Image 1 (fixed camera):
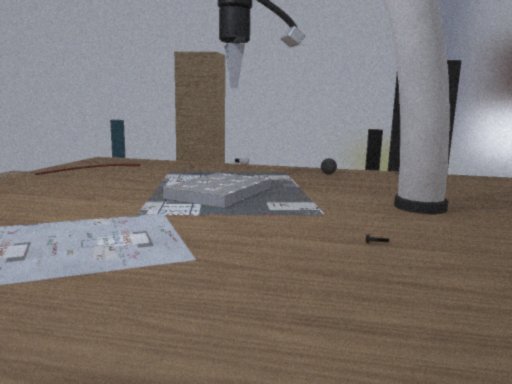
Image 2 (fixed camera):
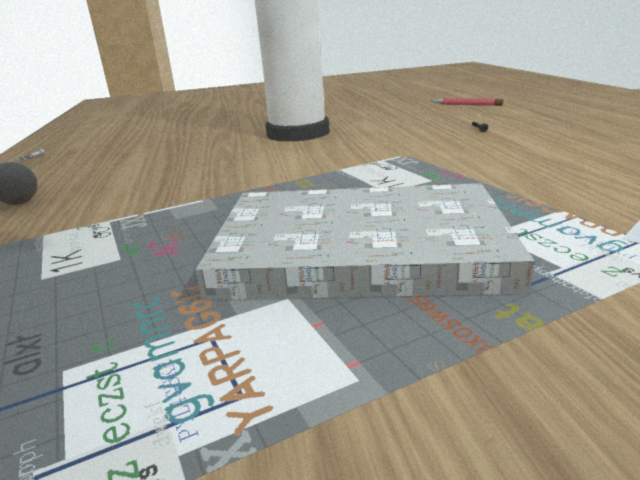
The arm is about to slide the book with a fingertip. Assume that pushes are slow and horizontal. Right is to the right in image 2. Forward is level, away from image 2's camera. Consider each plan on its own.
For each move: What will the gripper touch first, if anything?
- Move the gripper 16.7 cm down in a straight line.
Nothing
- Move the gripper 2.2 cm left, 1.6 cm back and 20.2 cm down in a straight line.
The book
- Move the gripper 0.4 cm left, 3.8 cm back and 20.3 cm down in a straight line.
The book
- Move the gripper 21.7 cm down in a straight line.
The book
